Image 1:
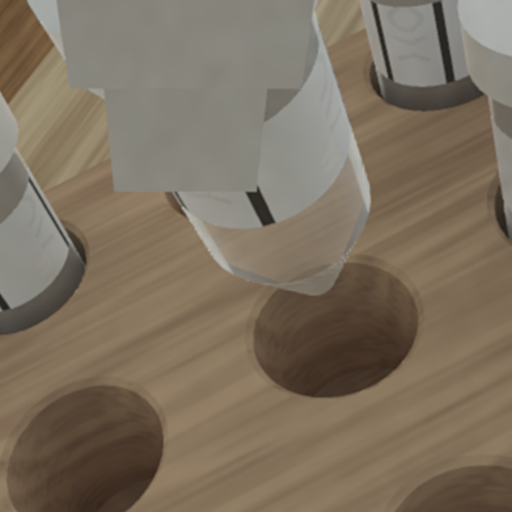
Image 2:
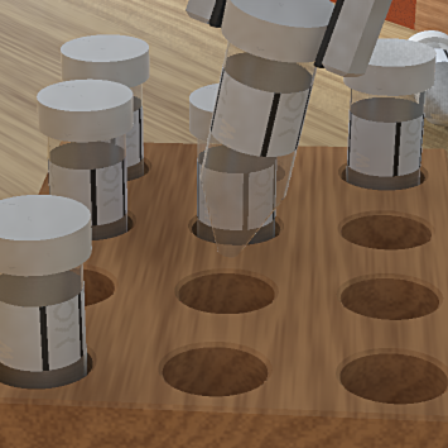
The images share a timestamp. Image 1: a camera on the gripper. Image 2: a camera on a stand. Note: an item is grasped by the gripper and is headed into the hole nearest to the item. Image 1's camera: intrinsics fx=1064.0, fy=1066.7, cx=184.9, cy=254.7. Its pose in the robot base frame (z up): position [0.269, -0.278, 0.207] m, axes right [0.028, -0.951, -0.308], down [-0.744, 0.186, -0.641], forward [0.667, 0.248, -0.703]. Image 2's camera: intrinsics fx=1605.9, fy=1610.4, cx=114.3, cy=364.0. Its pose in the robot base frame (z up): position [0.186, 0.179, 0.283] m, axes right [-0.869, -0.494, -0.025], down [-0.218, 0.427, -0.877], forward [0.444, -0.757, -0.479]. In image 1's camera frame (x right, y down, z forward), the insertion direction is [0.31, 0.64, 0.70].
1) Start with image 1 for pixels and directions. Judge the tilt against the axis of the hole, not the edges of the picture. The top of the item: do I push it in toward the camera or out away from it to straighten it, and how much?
Out away from the camera, 12 degrees

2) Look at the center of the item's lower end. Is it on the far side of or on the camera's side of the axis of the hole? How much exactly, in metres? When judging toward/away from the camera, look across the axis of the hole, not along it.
0.000 m
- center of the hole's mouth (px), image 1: [332, 322]
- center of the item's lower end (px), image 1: [316, 278]
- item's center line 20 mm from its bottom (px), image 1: [290, 222]
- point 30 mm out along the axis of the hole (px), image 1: [295, 217]
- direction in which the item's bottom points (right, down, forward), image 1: [0.31, 0.47, 0.82]
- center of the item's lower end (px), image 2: [228, 251]
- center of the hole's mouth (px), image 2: [226, 290]
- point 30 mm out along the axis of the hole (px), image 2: [227, 206]
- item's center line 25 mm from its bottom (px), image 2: [243, 184]
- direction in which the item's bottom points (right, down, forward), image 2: [-0.15, 0.81, 0.56]
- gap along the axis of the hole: 0.014 m
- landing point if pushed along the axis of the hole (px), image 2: [227, 290]
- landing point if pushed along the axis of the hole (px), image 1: [332, 324]
